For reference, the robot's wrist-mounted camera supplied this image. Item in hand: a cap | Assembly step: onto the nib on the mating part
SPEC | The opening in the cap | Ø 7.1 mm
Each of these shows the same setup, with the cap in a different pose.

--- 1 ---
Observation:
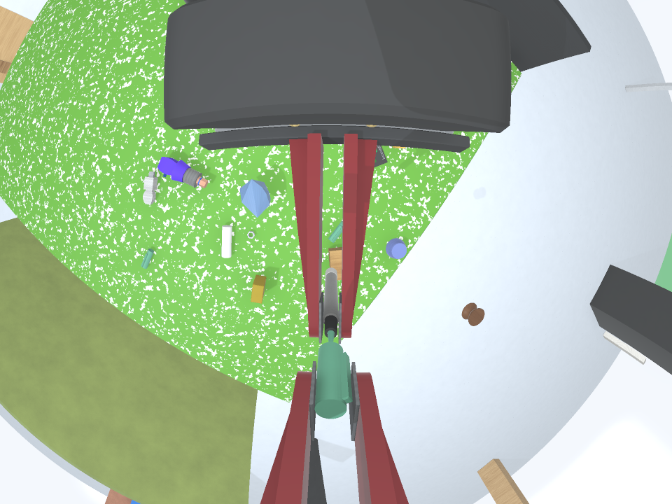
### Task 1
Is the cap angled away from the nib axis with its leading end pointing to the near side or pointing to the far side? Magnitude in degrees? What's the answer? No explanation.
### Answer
0 degrees
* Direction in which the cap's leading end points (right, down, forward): [-0.01, -0.29, 0.96]

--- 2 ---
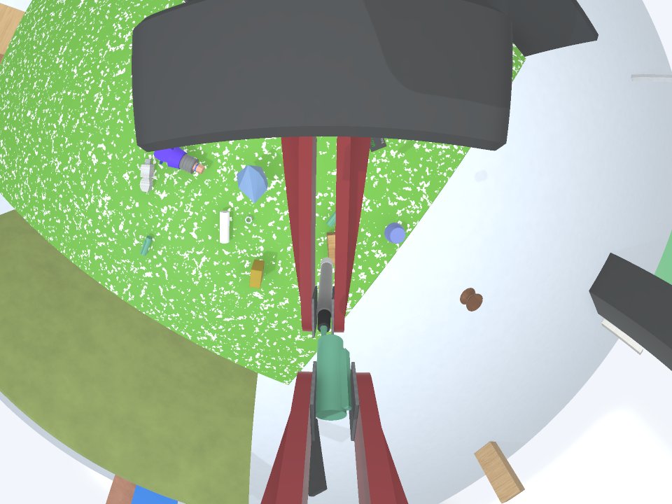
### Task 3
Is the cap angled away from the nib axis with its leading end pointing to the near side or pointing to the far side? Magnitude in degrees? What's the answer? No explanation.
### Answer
Near side, 13 degrees
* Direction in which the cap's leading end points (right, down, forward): [-0.02, -0.57, 0.82]

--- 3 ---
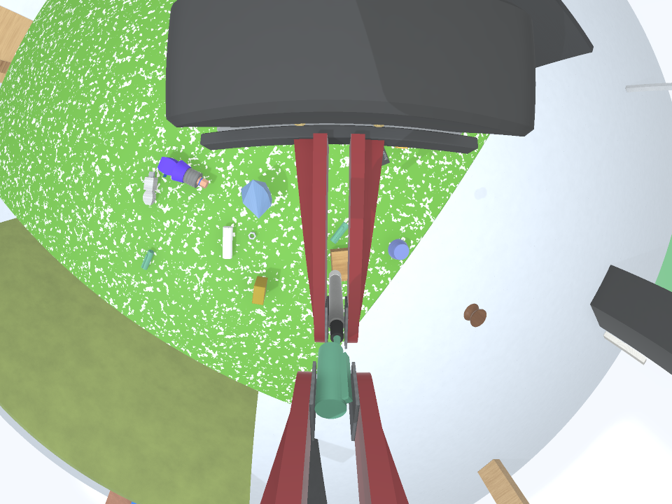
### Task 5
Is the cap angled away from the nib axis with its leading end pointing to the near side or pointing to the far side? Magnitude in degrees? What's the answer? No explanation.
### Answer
0 degrees
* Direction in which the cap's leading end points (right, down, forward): [-0.01, -0.29, 0.96]

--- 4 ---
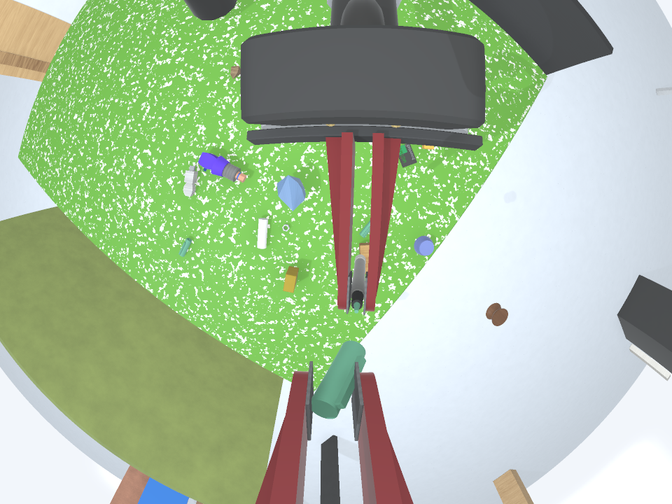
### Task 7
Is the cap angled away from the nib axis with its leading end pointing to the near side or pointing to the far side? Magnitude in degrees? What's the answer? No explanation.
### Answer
Near side, 6 degrees
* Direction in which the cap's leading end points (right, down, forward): [0.36, -0.36, 0.86]

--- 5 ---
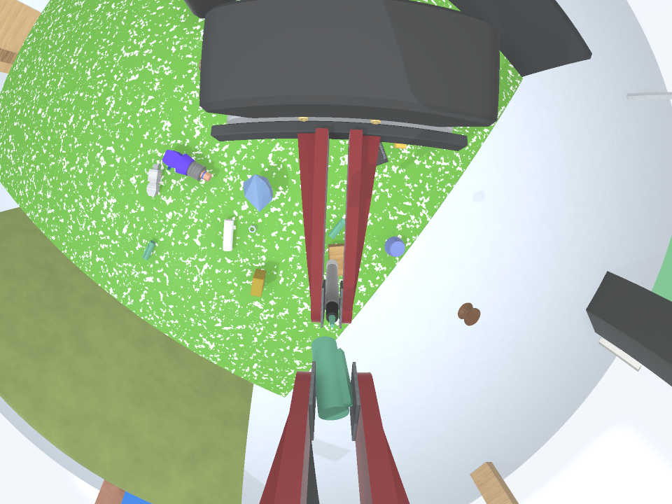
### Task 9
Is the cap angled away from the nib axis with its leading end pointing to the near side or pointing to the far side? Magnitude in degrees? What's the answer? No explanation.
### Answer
Near side, 12 degrees
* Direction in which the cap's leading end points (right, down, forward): [-0.13, -0.49, 0.86]

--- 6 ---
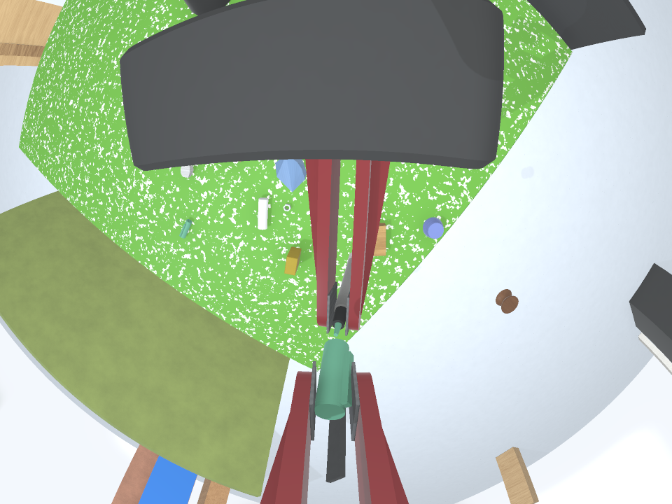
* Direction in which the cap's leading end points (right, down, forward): [0.08, -0.41, 0.91]

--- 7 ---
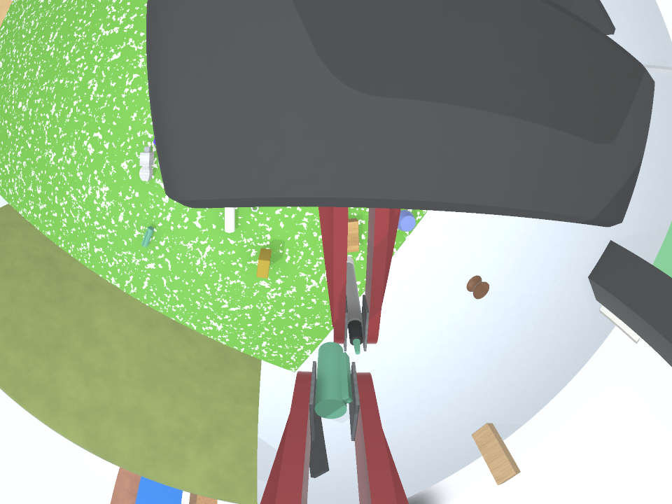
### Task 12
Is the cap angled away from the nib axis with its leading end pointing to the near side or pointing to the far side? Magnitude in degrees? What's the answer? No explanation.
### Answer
Far side, 9 degrees
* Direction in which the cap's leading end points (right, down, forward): [-0.01, -0.29, 0.96]

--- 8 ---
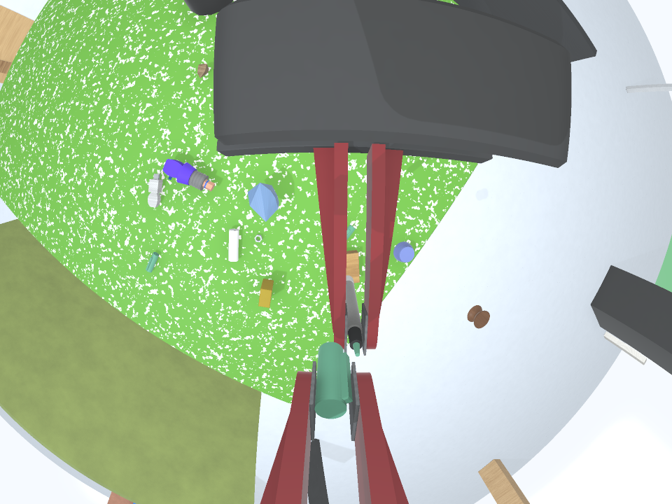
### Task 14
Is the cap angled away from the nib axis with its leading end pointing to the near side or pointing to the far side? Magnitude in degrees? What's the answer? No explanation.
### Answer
0 degrees
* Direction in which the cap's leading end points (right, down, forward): [-0.01, -0.29, 0.96]
